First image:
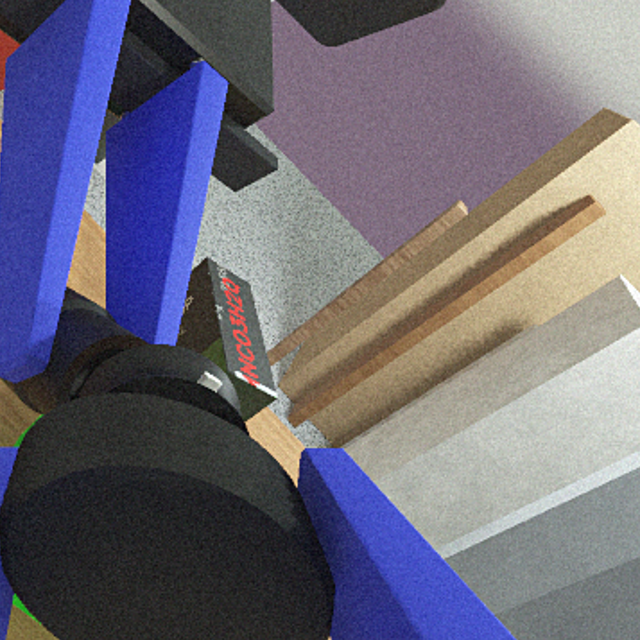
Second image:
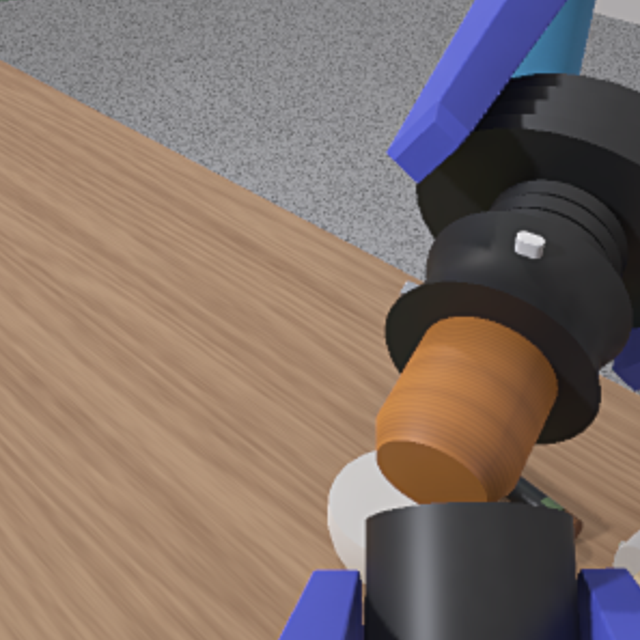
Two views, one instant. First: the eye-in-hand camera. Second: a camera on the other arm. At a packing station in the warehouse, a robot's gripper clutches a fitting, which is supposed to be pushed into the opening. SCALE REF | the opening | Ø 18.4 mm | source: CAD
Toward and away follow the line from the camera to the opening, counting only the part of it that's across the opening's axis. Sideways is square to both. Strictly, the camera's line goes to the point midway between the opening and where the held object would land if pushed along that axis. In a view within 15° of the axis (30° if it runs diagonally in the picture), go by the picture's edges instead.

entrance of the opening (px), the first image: (112, 393)
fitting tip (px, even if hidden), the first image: (154, 378)
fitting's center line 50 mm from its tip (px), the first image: (165, 540)
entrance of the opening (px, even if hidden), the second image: (468, 522)
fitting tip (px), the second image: (430, 480)
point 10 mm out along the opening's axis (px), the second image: (466, 441)
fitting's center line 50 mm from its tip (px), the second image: (572, 210)
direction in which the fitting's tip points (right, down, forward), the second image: [-0.42, 0.74, -0.52]
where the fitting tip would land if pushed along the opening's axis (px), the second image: (430, 511)
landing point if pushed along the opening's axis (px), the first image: (145, 371)
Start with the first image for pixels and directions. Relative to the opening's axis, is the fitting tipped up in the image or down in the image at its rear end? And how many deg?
down, 20°
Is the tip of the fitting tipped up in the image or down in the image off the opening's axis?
up
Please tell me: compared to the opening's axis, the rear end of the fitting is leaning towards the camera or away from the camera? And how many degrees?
towards, 23°
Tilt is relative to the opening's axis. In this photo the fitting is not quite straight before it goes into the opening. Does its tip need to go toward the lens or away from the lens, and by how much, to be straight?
Toward the lens, 23°
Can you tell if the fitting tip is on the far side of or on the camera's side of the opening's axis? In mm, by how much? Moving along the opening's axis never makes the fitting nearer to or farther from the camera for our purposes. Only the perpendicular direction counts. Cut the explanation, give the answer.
far side, 3 mm
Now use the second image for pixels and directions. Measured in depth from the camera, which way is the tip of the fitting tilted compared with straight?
Toward the camera
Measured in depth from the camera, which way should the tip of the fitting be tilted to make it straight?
Away from the camera
